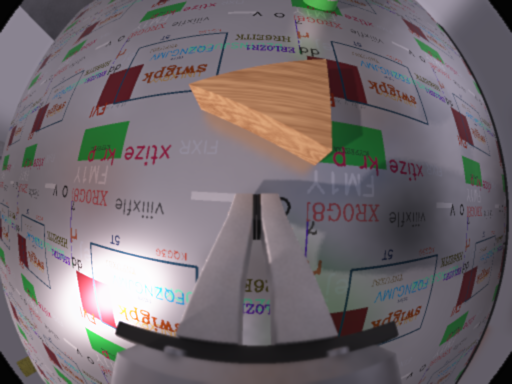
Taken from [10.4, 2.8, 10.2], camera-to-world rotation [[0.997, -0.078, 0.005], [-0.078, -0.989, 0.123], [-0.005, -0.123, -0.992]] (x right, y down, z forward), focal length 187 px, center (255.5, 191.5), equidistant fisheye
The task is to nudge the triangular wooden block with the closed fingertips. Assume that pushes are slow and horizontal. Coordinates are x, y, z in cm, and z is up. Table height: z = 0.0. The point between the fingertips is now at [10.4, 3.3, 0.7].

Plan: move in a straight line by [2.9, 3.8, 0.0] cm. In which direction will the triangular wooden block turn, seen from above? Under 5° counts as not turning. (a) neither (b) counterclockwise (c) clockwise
b

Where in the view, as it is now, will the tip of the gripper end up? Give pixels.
[302, 133]

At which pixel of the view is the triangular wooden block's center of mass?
[279, 102]

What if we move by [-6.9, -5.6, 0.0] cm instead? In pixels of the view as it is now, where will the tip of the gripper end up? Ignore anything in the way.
[151, 302]

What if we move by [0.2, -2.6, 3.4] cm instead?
[268, 275]
